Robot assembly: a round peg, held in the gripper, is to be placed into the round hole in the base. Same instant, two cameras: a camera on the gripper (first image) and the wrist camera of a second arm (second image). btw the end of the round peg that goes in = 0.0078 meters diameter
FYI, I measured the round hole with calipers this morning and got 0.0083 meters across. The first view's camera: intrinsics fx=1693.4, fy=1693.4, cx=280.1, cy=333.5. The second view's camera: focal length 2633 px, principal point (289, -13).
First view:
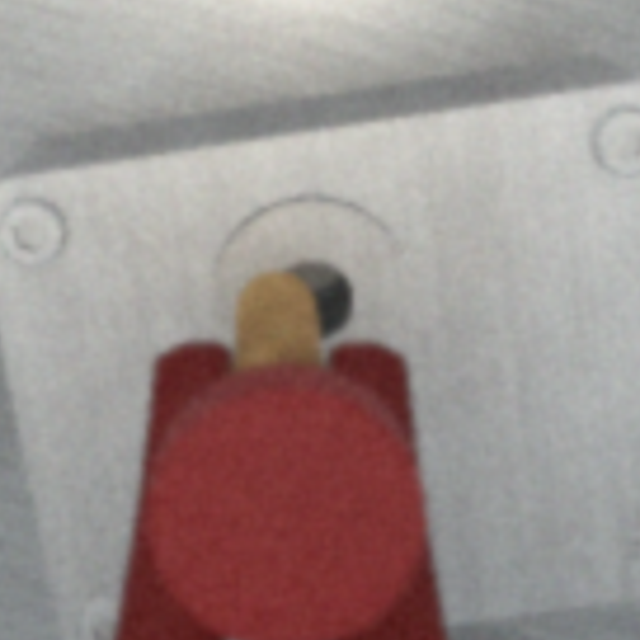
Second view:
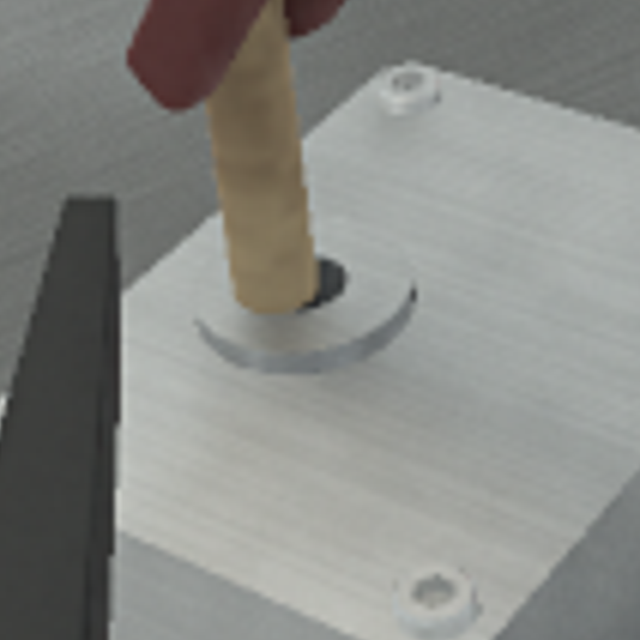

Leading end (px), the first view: (275, 310)
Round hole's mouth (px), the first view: (312, 300)
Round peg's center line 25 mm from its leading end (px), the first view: (279, 383)
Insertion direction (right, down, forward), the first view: [0.00, -0.26, 0.97]
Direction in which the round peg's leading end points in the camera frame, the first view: [-0.02, -0.26, 0.97]
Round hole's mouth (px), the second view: (302, 282)
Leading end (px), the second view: (275, 287)
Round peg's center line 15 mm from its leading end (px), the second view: (257, 150)
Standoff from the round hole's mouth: 2 mm
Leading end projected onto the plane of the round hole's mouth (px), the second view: (278, 304)
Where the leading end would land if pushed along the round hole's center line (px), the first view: (275, 305)
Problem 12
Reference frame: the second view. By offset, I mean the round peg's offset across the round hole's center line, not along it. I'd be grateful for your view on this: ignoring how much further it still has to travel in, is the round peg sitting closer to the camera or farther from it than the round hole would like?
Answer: closer
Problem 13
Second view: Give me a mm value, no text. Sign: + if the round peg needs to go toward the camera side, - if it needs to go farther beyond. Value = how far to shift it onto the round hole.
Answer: -3
